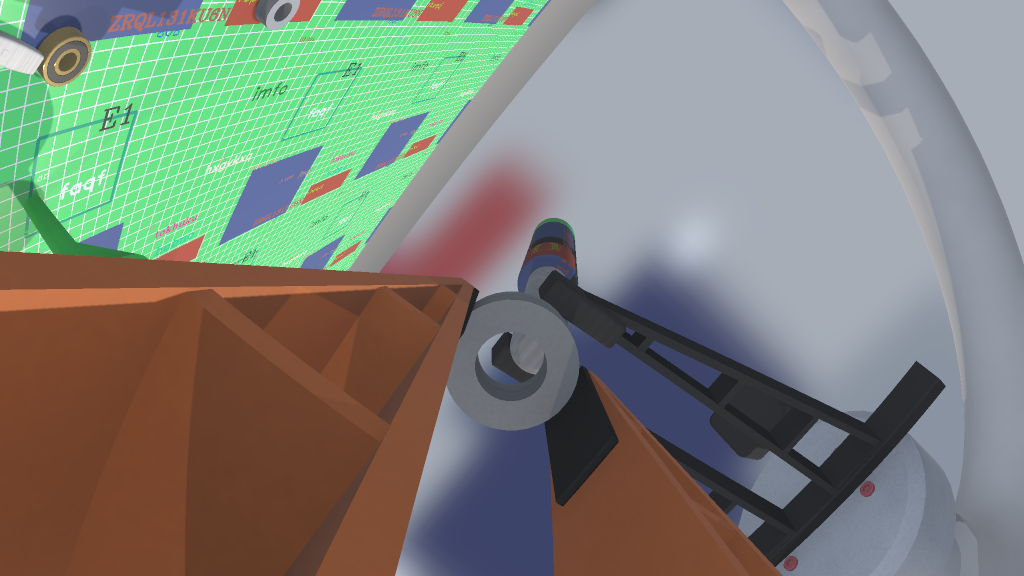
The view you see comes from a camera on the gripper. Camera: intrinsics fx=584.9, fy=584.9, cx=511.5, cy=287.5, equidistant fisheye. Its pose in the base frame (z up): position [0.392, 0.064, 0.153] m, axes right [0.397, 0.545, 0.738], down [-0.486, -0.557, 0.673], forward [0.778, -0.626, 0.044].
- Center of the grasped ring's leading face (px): (511, 353)
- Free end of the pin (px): (538, 351)
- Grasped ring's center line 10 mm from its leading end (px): (511, 366)
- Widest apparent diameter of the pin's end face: 40 px
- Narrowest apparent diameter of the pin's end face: 37 px
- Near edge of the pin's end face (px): (542, 332)
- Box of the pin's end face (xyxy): [518, 332, 558, 369]
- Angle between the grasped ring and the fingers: 0°
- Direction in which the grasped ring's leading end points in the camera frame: [0.00, -0.14, 0.99]
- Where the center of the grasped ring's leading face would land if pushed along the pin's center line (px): (514, 340)

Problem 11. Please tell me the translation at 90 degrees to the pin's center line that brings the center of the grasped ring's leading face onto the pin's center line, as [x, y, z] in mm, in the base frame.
[0.9, 1.4, 5.3]

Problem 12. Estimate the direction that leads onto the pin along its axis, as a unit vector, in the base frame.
[0.91, -0.42, -0.05]

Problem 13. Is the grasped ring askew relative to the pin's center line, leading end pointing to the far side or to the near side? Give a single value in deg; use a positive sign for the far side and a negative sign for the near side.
+7

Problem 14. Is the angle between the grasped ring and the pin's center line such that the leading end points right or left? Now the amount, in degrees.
4° left

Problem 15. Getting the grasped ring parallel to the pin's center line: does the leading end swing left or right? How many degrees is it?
4° right

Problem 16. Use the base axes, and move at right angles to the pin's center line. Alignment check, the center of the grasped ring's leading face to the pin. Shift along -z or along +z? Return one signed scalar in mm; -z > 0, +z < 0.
-5.3

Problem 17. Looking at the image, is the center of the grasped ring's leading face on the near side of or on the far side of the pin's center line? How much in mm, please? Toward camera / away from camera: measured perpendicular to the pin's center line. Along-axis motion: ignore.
1.4 mm to the near side

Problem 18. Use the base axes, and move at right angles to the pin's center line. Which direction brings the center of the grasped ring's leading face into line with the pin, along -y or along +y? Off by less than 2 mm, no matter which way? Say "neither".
neither
